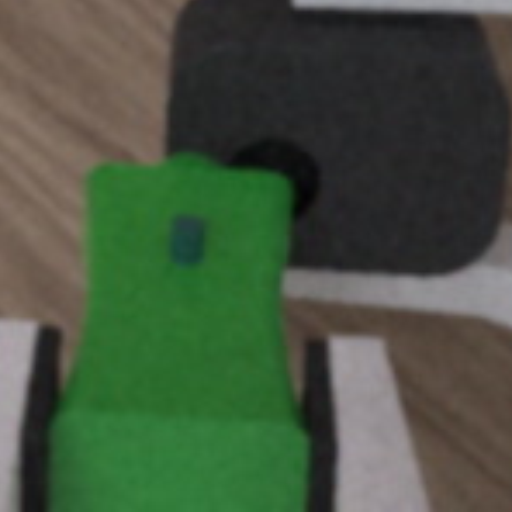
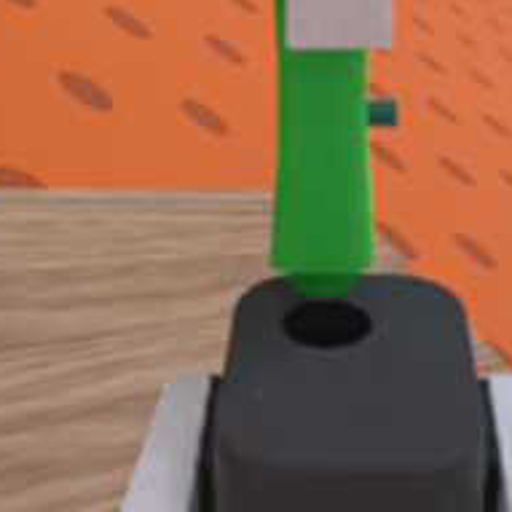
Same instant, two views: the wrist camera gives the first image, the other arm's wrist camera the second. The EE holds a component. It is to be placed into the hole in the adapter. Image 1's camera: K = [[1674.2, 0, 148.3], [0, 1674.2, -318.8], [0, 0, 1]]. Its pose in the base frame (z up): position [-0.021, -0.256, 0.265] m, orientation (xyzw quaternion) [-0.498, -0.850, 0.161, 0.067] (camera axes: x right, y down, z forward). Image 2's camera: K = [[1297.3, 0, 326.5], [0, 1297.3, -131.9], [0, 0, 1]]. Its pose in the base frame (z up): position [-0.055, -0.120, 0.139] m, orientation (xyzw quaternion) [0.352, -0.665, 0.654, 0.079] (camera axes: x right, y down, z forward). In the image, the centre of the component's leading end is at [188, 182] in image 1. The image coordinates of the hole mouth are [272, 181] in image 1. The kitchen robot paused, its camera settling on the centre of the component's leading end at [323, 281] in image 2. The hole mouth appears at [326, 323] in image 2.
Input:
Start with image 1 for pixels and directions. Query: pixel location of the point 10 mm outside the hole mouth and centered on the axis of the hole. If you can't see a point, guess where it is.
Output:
[275, 235]
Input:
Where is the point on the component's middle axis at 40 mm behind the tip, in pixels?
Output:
[178, 443]
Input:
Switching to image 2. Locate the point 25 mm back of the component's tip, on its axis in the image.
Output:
[323, 78]
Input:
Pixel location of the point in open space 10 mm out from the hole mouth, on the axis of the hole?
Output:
[327, 239]
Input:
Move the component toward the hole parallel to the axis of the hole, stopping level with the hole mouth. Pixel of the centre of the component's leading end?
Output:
[323, 282]
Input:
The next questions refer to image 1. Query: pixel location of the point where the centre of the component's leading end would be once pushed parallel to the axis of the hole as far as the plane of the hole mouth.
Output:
[188, 181]
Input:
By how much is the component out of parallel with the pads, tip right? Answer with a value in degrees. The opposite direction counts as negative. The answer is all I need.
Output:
0
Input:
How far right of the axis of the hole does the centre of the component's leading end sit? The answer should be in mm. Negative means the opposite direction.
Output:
-8.9
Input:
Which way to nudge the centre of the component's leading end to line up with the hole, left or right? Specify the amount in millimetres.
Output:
Right, 8.9 mm
